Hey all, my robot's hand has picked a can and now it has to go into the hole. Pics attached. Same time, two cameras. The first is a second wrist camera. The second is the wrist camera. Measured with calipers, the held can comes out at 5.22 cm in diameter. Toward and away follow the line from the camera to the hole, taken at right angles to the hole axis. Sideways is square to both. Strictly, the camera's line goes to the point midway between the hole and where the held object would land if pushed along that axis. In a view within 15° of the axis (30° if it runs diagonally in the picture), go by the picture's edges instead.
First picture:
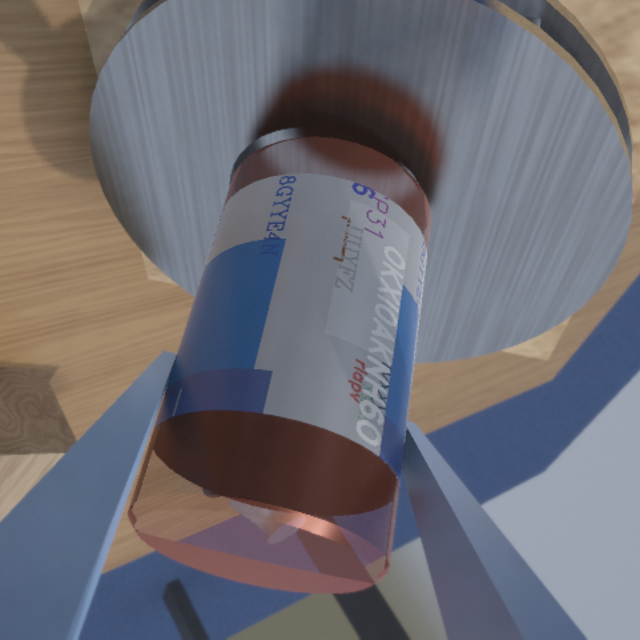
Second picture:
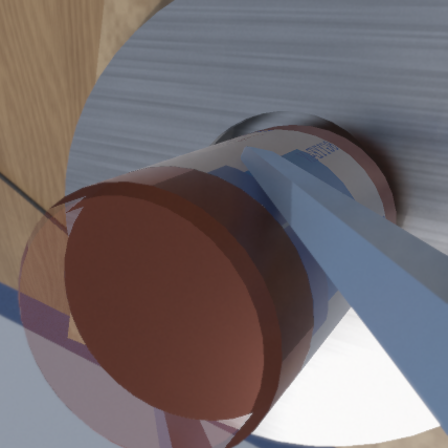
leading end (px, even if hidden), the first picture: (329, 207)
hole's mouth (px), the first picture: (326, 206)
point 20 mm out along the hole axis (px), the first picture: (309, 263)
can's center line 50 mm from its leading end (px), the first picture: (293, 375)
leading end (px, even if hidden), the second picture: (289, 217)
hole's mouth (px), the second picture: (276, 205)
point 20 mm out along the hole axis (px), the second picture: (254, 217)
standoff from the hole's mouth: 4.8 mm
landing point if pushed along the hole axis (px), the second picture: (294, 214)
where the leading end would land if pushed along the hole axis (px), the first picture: (333, 194)
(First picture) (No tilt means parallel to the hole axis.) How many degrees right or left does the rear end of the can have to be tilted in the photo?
3° left.
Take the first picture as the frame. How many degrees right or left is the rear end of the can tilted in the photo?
3° right.
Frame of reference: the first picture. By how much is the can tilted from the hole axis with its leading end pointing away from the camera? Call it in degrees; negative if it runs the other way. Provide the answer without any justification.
-1
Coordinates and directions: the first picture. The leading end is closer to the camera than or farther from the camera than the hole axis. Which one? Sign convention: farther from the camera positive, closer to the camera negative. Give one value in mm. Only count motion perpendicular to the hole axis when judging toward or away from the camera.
-5.4
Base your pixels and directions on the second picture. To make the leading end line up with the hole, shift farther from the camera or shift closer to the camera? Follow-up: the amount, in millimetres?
farther, 2.6 mm
